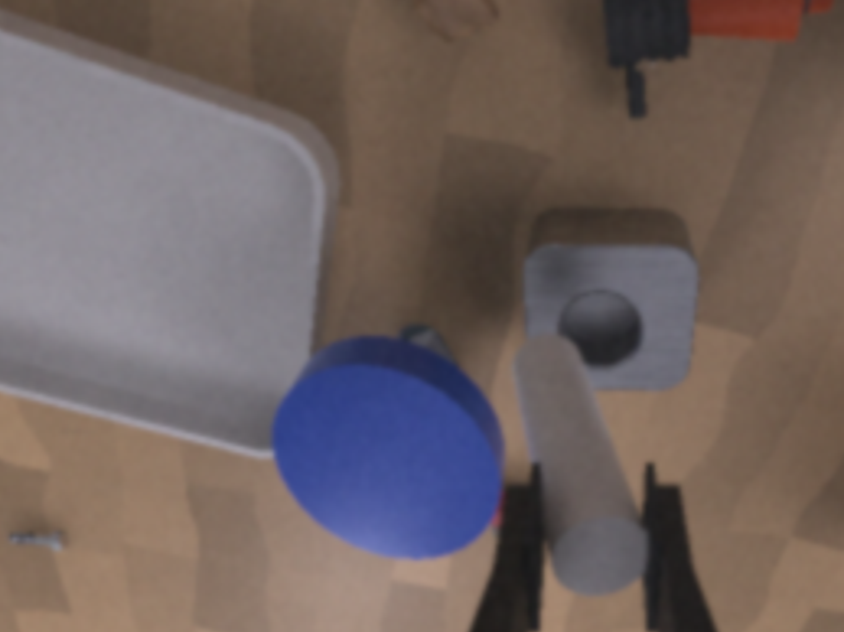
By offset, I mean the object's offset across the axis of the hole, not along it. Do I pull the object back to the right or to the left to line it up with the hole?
right
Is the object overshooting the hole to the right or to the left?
left
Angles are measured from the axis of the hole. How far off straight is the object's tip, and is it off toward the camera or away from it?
2.6°, away from the camera
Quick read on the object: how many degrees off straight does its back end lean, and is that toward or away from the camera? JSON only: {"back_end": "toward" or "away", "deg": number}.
{"back_end": "toward", "deg": 2.6}
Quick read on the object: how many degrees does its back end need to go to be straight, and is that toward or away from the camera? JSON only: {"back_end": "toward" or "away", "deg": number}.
{"back_end": "away", "deg": 2.6}
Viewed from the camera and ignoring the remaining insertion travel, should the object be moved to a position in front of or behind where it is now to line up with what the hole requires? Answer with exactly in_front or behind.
behind
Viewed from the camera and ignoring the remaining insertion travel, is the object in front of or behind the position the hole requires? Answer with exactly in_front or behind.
in_front
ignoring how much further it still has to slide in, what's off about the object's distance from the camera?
it's too close
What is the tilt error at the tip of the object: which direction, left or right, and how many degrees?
Left, 9.8°
